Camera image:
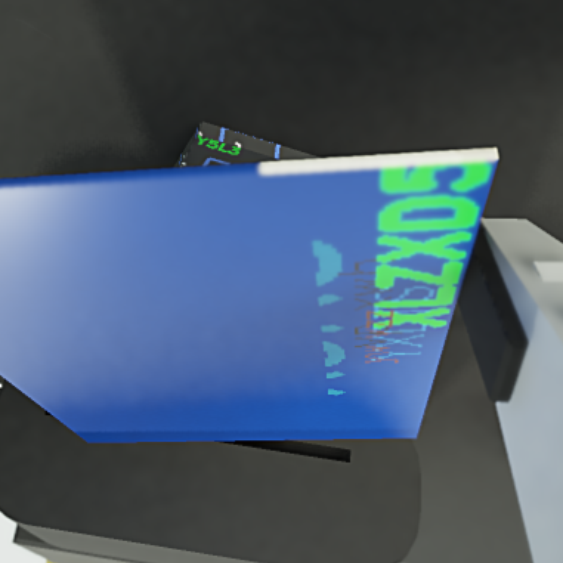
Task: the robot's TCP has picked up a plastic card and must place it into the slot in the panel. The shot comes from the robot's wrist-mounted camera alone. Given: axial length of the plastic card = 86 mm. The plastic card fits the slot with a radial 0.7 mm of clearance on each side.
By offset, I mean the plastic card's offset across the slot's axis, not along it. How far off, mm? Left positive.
-8.3 mm

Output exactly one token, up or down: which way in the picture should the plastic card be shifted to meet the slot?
up

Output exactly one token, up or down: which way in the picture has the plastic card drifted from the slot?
down

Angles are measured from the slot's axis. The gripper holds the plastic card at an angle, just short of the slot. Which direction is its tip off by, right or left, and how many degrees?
Right, 10 degrees

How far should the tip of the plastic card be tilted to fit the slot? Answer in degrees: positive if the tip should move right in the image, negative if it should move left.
-10°

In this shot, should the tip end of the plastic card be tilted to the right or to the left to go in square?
It should be tilted to the left.

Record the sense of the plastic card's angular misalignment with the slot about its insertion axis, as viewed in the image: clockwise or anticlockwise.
anticlockwise

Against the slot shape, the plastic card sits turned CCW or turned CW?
CCW

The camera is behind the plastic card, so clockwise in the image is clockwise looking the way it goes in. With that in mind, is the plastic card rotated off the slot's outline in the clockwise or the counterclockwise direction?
It's rotated off in the counterclockwise direction.
